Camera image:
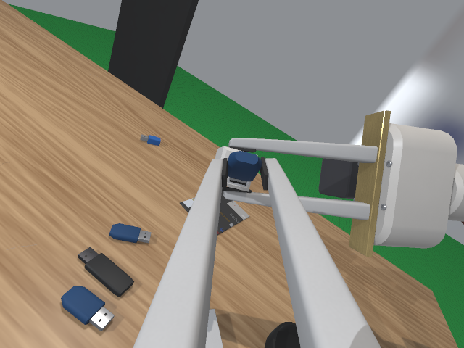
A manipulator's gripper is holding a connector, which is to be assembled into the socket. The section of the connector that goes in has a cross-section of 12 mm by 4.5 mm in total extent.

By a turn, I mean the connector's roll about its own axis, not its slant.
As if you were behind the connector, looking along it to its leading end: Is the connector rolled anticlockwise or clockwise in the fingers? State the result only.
clockwise
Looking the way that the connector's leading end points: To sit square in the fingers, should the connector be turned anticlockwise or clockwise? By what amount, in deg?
13° anticlockwise
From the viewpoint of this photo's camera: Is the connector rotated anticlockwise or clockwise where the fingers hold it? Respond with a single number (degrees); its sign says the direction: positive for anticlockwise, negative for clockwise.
-13
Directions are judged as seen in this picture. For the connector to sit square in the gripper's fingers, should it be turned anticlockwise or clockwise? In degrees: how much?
13° anticlockwise
